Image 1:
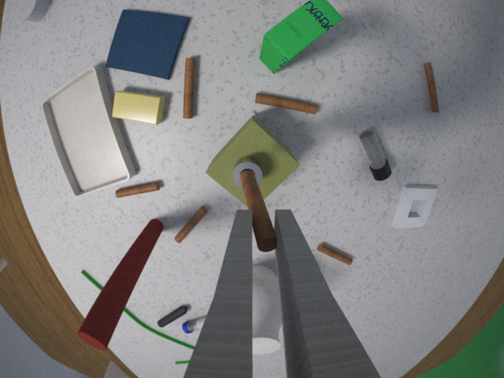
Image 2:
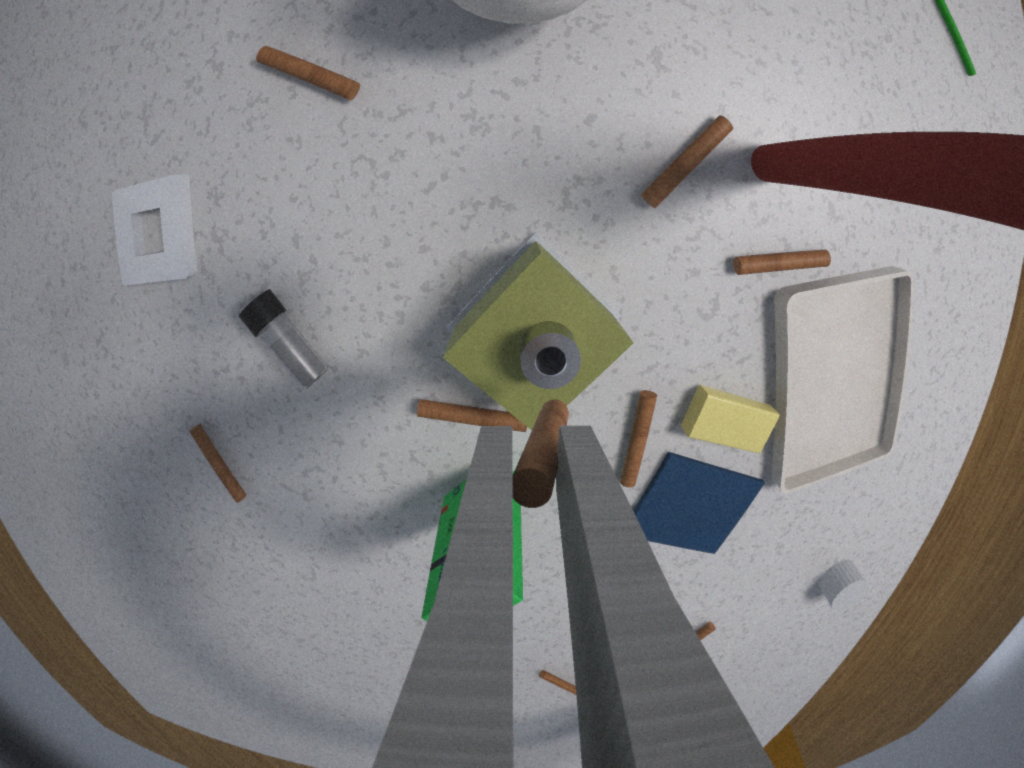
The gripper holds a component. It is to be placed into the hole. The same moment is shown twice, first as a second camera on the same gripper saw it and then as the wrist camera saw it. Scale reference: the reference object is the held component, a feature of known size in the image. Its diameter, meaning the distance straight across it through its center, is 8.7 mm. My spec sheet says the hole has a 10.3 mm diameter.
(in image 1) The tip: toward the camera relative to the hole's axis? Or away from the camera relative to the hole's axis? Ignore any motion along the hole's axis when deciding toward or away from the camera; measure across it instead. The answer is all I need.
toward

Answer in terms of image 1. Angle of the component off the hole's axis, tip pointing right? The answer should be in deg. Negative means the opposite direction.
-11

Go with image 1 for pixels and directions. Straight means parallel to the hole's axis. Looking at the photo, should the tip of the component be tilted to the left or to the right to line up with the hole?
To the right.

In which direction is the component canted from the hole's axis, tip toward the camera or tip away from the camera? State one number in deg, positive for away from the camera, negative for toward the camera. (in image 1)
-11
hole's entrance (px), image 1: (247, 176)
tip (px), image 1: (247, 176)
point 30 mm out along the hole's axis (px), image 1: (246, 195)
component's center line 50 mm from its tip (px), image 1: (266, 240)
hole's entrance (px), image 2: (551, 361)
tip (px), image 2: (554, 413)
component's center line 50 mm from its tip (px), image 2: (532, 482)
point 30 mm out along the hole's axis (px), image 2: (559, 400)
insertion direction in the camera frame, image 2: [0.00, -0.41, 0.91]
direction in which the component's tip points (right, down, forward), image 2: [0.18, -0.22, 0.96]
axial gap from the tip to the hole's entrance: 22 mm
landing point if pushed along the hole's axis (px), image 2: (549, 383)
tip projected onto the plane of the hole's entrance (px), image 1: (247, 164)
